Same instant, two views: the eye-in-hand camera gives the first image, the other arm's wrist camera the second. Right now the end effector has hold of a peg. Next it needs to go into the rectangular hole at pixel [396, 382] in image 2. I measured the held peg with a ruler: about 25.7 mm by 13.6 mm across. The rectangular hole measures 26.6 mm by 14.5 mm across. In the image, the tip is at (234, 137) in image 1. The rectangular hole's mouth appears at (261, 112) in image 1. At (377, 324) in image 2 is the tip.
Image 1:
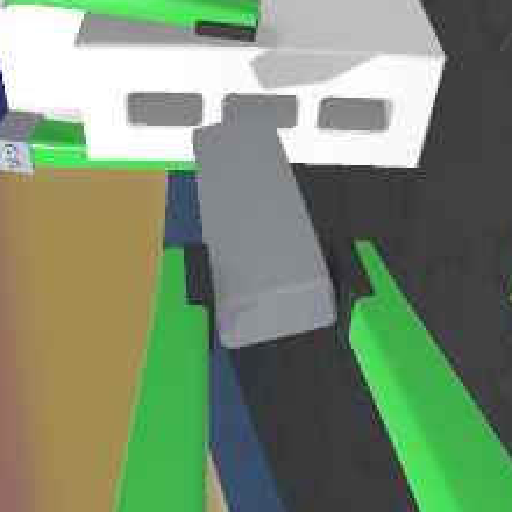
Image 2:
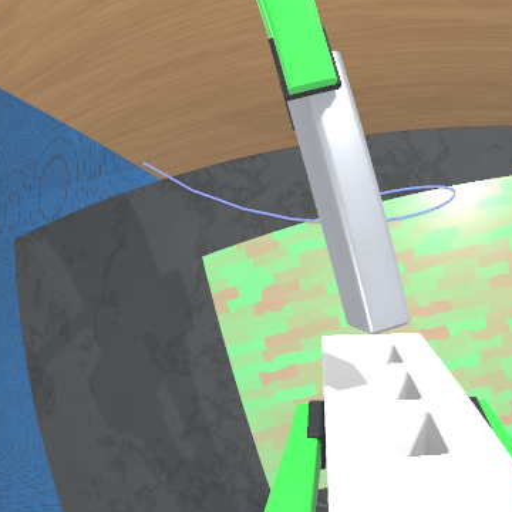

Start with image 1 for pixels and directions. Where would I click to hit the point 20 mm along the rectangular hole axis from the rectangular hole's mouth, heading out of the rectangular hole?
(264, 149)
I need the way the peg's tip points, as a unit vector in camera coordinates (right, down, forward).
[-0.06, -0.55, 0.83]
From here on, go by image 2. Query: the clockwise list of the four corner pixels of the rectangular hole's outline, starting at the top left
(371, 369), (408, 368), (423, 397), (381, 399)
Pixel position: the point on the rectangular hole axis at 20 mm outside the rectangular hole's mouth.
(398, 330)
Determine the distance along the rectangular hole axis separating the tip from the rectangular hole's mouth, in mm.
24.9 mm
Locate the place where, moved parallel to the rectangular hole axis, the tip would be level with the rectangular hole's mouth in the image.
(376, 395)
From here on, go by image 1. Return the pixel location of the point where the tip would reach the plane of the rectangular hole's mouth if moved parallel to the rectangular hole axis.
(234, 91)
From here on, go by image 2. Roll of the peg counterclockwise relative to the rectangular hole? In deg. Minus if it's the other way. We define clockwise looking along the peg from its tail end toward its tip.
14
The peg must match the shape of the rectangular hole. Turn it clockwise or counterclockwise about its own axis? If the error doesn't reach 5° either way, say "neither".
Clockwise
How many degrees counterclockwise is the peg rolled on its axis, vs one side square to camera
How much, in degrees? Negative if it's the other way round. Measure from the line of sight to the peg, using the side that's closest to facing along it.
18
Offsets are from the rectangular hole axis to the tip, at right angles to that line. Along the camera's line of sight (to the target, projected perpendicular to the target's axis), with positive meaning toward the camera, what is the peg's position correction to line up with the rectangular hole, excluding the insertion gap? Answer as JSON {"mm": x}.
{"mm": -11.3}
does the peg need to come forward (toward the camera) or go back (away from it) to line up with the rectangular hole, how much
back, 11.3 mm
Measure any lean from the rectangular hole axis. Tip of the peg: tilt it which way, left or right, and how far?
14° to the left
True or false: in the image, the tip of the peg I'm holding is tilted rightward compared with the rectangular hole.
True
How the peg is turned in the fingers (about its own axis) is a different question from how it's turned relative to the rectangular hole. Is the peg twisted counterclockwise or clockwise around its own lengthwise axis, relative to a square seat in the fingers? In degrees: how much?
Counterclockwise, 14°
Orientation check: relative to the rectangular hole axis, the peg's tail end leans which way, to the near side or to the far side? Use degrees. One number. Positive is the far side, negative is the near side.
3
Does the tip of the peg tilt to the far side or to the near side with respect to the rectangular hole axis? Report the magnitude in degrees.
Near side, 3°
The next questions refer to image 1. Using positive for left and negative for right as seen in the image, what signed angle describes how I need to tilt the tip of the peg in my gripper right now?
-6°
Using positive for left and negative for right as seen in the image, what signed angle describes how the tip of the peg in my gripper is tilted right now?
6°
